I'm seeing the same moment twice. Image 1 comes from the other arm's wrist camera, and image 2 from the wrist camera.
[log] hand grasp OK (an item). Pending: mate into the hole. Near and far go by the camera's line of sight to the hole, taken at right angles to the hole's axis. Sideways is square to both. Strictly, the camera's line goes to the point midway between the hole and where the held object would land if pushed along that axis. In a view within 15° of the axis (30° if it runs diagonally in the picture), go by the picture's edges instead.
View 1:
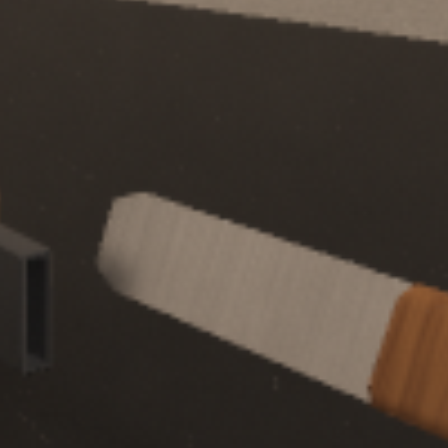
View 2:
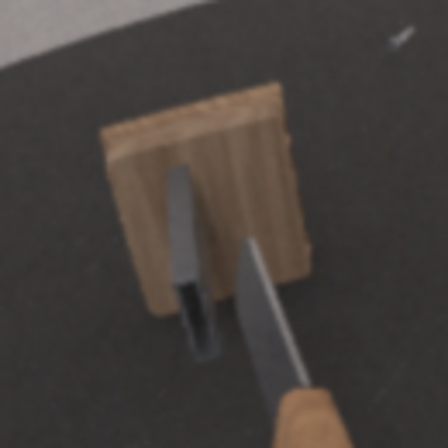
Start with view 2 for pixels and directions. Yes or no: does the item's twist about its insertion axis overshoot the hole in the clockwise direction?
Yes

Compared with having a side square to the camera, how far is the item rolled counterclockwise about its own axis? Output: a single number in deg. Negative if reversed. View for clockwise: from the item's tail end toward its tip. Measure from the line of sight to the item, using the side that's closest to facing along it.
-25

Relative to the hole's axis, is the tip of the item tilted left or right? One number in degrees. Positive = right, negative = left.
-4

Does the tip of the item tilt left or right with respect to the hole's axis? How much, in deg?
Left, 4°

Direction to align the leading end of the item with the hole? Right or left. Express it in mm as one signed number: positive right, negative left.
-13.2

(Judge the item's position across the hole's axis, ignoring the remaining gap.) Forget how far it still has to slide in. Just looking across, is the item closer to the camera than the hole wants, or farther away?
closer

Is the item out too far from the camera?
No
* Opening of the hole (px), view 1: (36, 312)
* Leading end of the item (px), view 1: (106, 232)
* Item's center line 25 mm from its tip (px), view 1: (189, 264)
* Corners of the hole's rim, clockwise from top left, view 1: (26, 260), (45, 256), (47, 363), (28, 368)
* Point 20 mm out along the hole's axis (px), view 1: (92, 344)
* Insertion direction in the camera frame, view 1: [-0.43, -0.30, 0.85]
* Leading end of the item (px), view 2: (240, 261)
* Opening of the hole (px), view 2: (197, 320)
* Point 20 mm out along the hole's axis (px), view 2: (202, 361)
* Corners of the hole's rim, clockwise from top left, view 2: (178, 285), (195, 280), (216, 354), (199, 359)
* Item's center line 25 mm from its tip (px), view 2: (256, 308)
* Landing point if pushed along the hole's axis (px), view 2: (239, 256)
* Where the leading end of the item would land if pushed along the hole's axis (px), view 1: (98, 229)
